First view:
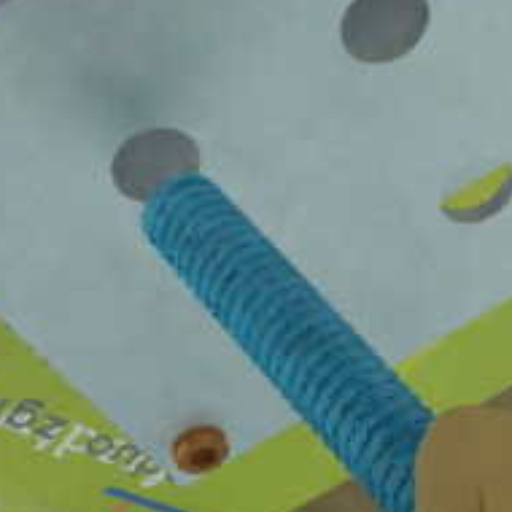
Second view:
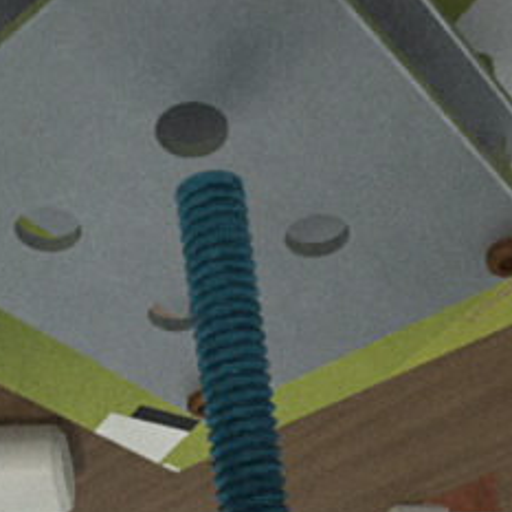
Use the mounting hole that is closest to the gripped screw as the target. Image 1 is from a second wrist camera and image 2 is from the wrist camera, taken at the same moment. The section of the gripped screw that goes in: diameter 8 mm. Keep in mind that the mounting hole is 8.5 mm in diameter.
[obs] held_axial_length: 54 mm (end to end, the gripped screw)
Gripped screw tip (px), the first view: (178, 209)
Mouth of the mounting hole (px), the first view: (156, 165)
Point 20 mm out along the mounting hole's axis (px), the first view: (211, 311)
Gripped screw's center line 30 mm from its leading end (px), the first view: (367, 416)
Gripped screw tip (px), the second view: (209, 186)
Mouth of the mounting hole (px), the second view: (191, 130)
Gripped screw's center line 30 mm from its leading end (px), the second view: (245, 449)
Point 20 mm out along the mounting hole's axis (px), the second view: (197, 274)
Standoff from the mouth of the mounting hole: 8.4 mm
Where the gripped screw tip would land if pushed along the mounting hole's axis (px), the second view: (206, 128)
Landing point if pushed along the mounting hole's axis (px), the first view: (156, 150)
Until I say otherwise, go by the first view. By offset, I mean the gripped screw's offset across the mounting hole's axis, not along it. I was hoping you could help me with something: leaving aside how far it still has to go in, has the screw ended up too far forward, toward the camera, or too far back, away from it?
forward
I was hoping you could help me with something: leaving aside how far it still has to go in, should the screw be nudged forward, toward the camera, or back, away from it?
back
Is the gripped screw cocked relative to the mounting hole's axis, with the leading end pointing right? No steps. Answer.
No
